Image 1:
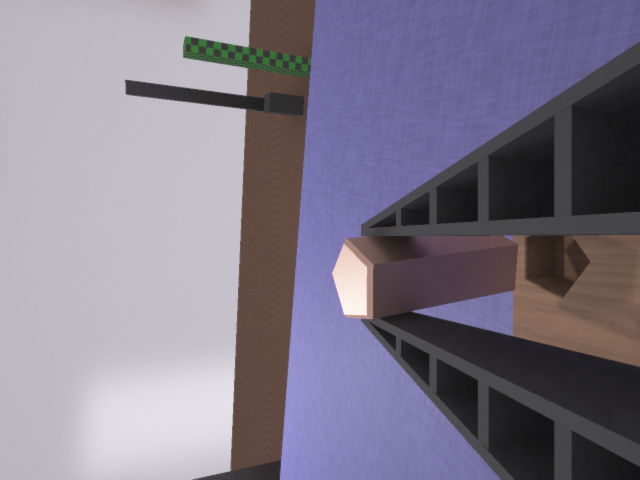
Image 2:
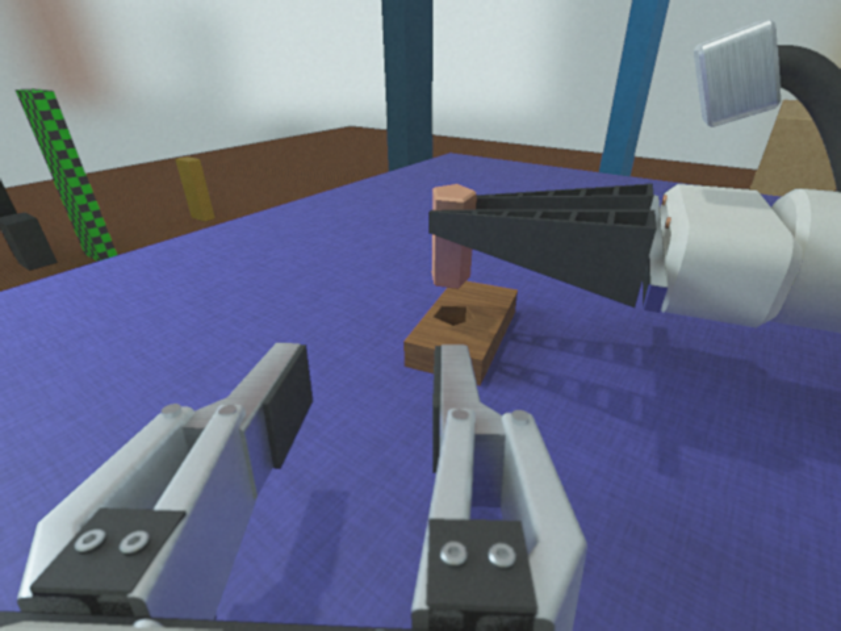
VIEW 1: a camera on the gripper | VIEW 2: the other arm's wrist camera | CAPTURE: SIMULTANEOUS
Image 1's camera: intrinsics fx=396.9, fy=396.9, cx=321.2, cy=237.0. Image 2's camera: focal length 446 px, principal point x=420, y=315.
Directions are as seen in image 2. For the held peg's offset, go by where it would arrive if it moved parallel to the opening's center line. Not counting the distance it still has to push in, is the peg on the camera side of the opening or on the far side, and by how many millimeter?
On the far side, 1.0 mm.
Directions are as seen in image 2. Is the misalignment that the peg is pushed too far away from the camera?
Yes
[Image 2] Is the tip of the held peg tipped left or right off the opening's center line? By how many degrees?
Left, 1°
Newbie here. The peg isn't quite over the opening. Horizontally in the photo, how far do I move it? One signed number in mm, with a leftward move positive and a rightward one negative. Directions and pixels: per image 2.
-3.1 mm
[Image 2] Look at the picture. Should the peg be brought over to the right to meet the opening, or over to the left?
right
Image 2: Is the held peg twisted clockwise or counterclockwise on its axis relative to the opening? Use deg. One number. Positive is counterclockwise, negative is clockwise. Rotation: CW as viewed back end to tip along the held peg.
27
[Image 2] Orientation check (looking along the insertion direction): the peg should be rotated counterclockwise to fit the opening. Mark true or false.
False
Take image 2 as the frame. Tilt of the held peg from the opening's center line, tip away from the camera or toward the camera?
Away
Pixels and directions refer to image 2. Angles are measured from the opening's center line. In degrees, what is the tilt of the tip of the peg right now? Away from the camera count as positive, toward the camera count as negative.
+6°
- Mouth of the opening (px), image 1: x=551, y=259
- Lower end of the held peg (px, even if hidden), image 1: x=493, y=260
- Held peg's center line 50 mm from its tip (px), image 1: x=359, y=281
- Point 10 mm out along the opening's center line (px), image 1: x=530, y=260
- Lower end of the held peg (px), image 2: x=449, y=279
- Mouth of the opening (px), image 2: x=453, y=314
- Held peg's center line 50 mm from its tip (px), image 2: x=453, y=197
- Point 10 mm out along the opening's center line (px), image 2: x=454, y=299
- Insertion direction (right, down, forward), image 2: [0.01, 0.86, 0.51]
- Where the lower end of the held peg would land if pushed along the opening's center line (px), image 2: x=448, y=313
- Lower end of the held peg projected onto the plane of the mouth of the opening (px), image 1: x=543, y=259
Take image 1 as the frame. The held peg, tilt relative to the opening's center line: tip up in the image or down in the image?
Up
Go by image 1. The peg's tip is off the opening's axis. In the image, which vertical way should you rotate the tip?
Down
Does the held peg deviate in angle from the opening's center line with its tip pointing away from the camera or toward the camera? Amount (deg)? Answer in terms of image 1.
Away, 2°
